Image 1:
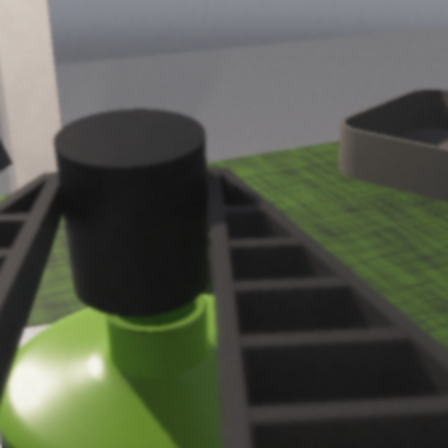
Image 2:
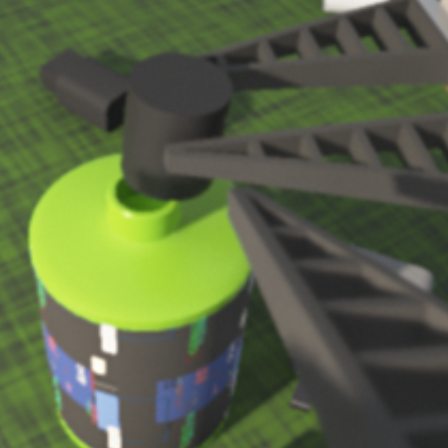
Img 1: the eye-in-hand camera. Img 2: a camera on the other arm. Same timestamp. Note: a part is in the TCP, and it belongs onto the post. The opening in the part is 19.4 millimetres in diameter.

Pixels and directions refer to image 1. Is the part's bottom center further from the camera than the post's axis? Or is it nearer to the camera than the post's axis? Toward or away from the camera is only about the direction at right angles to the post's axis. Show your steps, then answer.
Image 1: bottom at (142, 279), post at (156, 305)
Image 2: bottom at (167, 168), post at (144, 190)
Let g be the gap along the axis, d the offset away from image 1's camera, and s the offset to the right in image 1
s ≈ -2.0 mm
In image 1 it looks 4.4 mm out along the axis: 0.87 g + 0.49 d = 4.4
In image 2 it looks 5.4 mm across the axis (right is positive): -0.97 d - 0.25 s = 5.4
Solving: g = 7.9 mm, d = -5.1 mm
Answer: nearer

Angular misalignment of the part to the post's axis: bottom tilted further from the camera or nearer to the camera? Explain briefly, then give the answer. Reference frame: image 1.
Bottom at (142, 279)
20 mm back along its center line: (133, 168)
If it were straight, that would be at (134, 163)
The difference has a component of 3.9 px nearer to the camera
At about 2.17 px/mm, that's 3.9 / 2.17 = 1.8 mm
Its rear end leans asin(1.8 / 20) = 5° that way, so its bottom points further from the camera
Answer: further

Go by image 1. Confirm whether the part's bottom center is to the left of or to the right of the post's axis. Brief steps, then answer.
Bottom at (142, 279), post at (156, 305)
Gap along the axis ≈ 8.0 mm
Pushed straight on, it lands at (145, 321)
Its miss has a component of 11.5 px to the left
Scale that way ≈ 5.89 px/mm
Offset = 11.5 / 5.89 = 2.0 mm
Answer: left

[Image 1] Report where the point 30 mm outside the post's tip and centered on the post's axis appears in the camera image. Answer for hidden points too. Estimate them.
(145, 140)

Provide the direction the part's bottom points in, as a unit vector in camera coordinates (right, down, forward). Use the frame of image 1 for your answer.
[0.00, 0.87, 0.49]

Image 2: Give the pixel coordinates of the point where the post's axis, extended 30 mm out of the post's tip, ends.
(144, 93)

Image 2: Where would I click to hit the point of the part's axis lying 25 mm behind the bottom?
(180, 84)

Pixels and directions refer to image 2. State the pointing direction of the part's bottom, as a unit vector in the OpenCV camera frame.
[-0.09, 0.65, 0.75]

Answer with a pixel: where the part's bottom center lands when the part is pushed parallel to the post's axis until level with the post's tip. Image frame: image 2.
(166, 192)

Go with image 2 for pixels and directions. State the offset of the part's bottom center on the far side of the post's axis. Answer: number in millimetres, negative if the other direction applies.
-0.5
